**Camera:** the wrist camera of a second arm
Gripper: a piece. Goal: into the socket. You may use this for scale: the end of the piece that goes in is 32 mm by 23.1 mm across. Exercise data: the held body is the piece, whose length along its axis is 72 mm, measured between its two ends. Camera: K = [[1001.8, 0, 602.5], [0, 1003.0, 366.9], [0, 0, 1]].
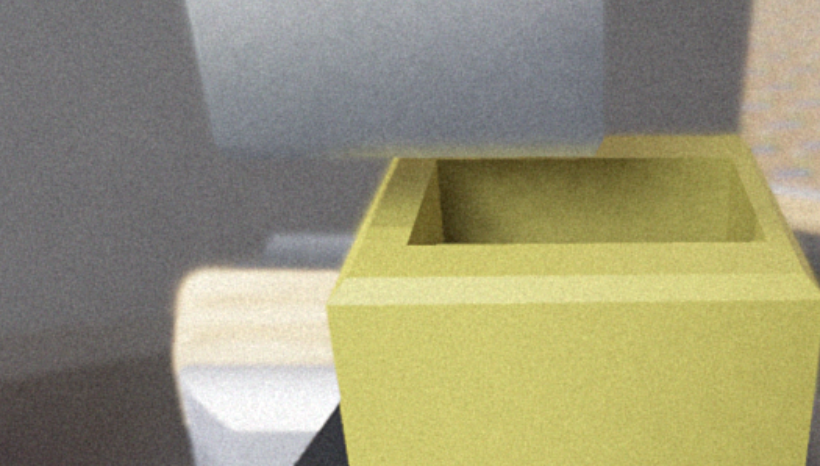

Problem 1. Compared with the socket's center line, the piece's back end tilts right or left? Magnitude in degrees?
0°

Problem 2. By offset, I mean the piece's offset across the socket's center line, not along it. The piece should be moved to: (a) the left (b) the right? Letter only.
b

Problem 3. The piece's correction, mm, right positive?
14.8 mm

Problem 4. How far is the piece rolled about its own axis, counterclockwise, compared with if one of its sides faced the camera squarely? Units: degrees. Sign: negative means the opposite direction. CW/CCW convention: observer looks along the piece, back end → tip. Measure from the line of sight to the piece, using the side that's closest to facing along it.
-8

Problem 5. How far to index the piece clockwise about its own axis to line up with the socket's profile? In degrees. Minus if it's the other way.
0

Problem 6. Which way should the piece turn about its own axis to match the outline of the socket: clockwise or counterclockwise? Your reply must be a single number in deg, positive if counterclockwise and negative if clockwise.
0
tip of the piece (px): x=428, y=119
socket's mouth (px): x=586, y=196
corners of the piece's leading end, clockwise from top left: x=291, y=89, x=588, y=87, x=593, y=156, x=229, y=159
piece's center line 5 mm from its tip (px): x=423, y=65
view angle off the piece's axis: 74°
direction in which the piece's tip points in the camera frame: [0.00, 0.86, 0.51]
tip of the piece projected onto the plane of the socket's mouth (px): x=435, y=203
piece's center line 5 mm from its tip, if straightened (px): x=423, y=65
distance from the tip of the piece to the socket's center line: 14.8 mm
